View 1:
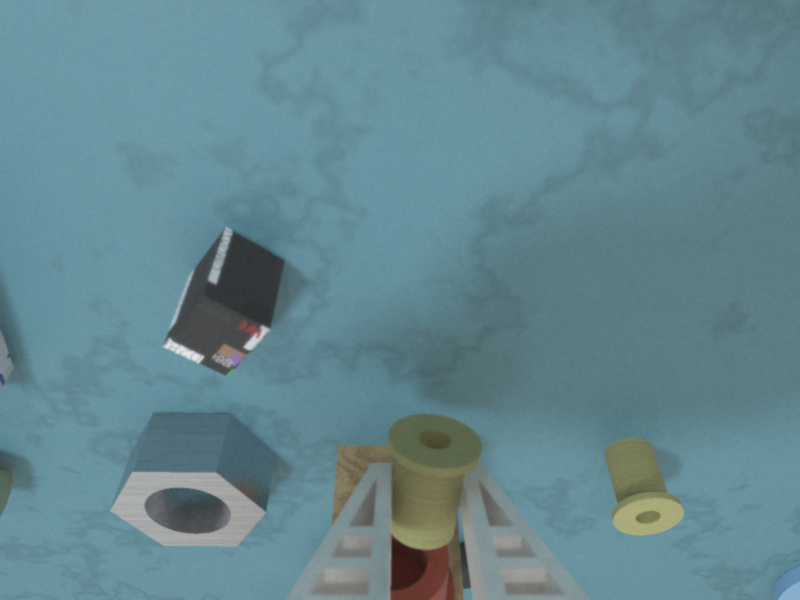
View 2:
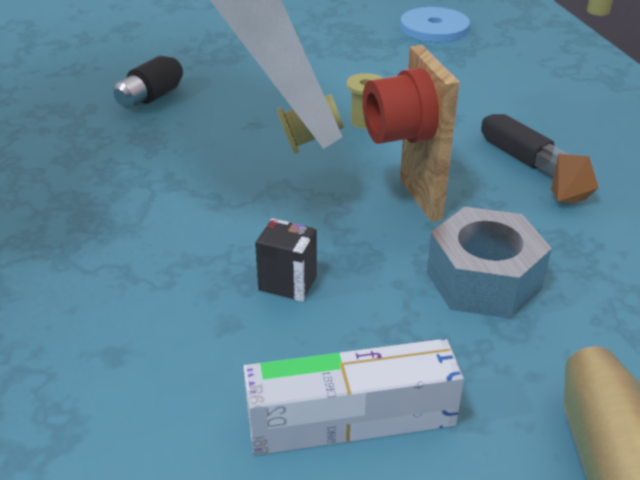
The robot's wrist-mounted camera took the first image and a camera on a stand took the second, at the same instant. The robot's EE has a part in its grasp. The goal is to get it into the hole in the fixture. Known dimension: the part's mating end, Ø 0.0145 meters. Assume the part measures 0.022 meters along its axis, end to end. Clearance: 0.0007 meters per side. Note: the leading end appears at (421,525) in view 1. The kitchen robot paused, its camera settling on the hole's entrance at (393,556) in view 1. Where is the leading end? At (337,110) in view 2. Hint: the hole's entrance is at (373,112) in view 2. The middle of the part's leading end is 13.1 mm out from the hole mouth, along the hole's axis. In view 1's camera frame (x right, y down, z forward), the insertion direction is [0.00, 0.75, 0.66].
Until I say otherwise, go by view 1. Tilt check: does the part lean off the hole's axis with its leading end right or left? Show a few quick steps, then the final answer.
Leading end at (421,525)
20 mm back along its center line: (433,448)
If it were straight, that would be at (423,471)
The difference has a component of 10.9 px right
At about 4.94 px/mm, that's 10.9 / 4.94 = 2.2 mm
Its tail end leans asin(2.2 / 20) = 6° that way, so its leading end points left
Final answer: Left

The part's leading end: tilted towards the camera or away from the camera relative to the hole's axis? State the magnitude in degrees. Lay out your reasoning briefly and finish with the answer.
Leading end at (421,525)
20 mm back along its center line: (433,448)
If it were straight, that would be at (423,471)
The difference has a component of 26.9 px away from the camera
At about 4.13 px/mm, that's 26.9 / 4.13 = 6.5 mm
Its tail end leans asin(6.5 / 20) = 19° that way, so its leading end points towards the camera
Final answer: Towards, 19°
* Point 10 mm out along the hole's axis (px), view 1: (393,534)
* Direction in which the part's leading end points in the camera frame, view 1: [-0.12, 0.92, 0.38]
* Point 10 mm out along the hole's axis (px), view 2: (349,116)
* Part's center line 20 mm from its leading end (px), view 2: (291,129)
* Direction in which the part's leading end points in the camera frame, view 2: [0.93, -0.36, -0.06]
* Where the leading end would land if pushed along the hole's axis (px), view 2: (368,106)
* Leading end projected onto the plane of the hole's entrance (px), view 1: (420,555)

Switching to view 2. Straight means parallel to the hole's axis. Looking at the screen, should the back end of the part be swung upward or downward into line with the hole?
upward
